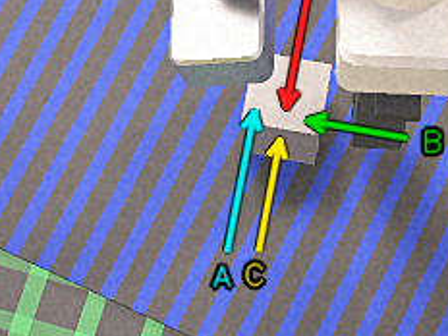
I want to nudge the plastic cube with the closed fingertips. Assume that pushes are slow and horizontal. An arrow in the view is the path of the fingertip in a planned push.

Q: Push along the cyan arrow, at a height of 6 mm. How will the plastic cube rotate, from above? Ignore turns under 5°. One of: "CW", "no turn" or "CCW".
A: CW
